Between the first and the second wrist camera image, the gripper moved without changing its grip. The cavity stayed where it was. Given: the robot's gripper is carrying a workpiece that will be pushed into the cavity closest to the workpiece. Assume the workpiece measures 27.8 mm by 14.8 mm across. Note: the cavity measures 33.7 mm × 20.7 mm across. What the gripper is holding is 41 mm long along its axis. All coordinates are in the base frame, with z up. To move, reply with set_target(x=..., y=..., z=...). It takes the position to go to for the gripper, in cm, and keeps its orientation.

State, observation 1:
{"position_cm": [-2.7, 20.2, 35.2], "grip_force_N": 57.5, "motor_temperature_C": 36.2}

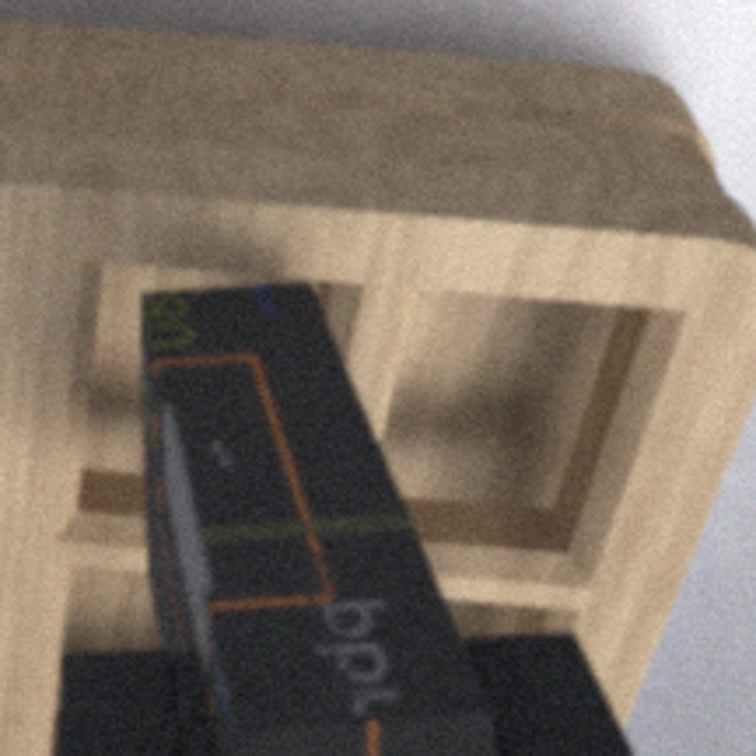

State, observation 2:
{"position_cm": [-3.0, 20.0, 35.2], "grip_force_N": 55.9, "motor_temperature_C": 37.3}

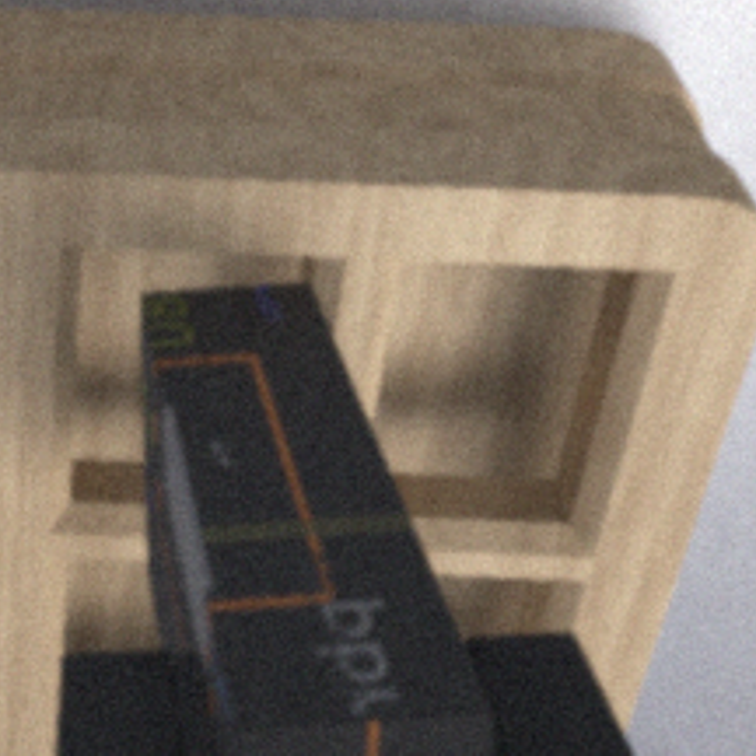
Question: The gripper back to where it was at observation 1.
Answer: set_target(x=-2.7, y=20.2, z=35.2)
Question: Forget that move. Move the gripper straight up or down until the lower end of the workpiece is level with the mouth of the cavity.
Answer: set_target(x=-3.0, y=20.0, z=34.7)
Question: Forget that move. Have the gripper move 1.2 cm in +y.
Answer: set_target(x=-3.0, y=21.2, z=35.2)
